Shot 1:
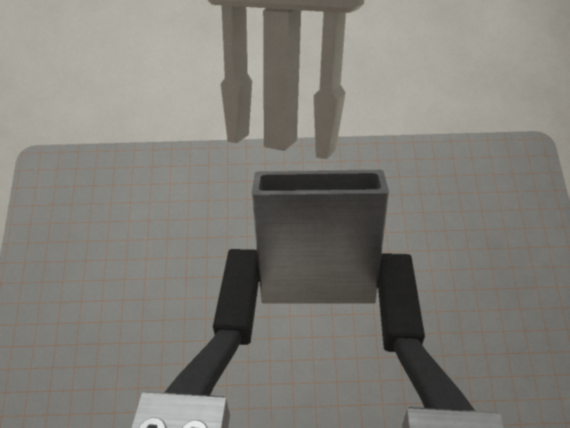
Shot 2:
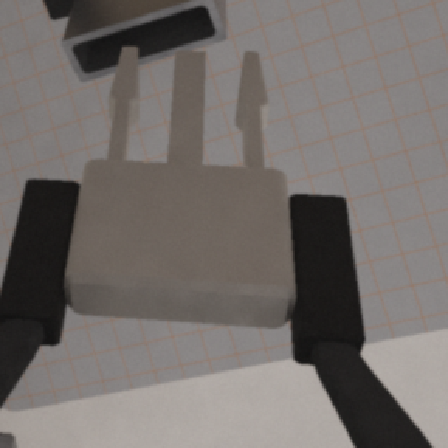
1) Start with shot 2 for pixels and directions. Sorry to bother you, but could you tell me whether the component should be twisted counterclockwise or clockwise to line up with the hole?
Counterclockwise
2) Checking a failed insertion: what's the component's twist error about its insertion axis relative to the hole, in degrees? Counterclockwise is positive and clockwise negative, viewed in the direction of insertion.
-22°
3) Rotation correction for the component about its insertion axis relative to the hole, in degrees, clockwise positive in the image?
-22
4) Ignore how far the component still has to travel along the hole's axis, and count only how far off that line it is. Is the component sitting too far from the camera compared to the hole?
No
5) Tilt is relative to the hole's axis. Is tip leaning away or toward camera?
toward
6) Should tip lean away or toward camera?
away
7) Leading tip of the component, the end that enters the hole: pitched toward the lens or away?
Toward the lens
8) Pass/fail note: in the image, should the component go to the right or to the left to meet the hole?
To the left
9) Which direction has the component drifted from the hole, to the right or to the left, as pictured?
It has drifted to the right.
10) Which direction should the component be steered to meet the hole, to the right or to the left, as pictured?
It should be steered to the left.
